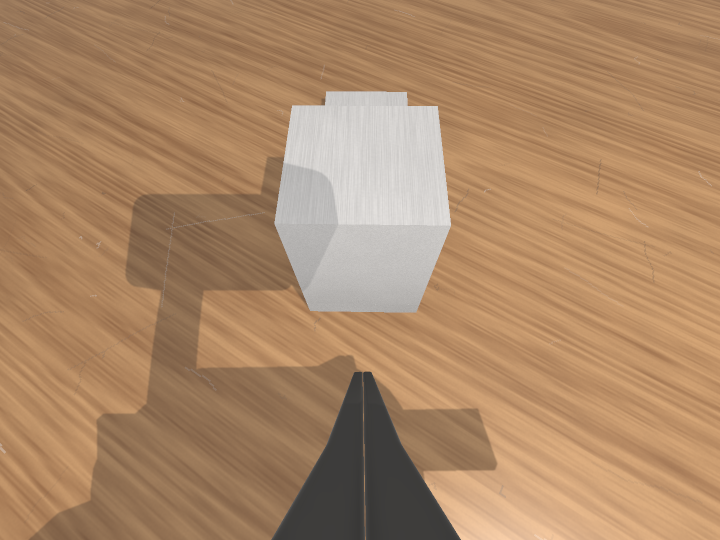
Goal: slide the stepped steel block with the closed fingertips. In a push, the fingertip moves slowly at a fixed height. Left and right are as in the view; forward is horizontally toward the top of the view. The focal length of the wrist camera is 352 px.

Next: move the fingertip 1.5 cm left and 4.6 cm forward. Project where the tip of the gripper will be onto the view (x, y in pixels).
(325, 263)

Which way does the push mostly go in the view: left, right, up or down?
up

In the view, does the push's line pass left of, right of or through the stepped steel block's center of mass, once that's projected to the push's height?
Left of it

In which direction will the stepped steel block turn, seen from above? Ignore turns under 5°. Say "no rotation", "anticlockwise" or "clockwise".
clockwise

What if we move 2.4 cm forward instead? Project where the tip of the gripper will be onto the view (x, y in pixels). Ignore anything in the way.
(362, 314)

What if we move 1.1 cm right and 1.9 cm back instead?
(397, 440)
